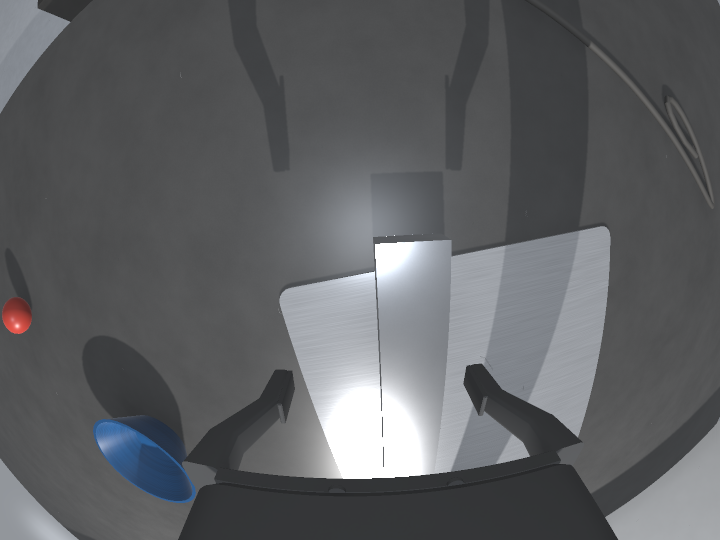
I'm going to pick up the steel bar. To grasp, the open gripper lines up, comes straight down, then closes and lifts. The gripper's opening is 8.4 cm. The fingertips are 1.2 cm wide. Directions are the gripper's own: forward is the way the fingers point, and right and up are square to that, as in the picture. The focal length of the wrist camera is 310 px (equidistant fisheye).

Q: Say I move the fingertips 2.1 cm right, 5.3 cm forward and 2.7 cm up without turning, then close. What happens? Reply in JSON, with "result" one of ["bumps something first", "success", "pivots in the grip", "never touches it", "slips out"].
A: {"result": "pivots in the grip"}

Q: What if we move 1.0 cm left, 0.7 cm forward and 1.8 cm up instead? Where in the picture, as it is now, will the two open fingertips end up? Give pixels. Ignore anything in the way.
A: [272, 340] and [445, 337]

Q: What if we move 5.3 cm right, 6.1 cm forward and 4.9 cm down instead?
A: [389, 384] and [496, 375]

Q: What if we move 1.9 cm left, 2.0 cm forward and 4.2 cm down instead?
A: [277, 413] and [415, 412]

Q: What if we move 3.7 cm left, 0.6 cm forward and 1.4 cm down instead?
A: [234, 390] and [389, 394]
